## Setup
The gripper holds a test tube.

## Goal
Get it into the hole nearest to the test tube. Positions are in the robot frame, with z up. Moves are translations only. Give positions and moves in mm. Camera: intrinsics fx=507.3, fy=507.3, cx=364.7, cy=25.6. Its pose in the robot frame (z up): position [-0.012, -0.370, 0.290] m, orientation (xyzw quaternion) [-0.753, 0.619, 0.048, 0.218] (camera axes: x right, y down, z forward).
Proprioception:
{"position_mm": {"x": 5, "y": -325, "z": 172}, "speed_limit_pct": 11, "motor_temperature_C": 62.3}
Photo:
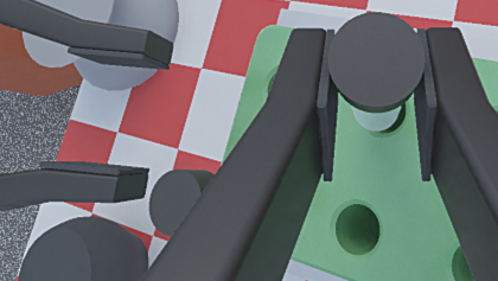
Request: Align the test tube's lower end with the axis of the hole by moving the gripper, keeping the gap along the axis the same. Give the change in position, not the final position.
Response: {"x": 0, "y": 0, "z": 0}
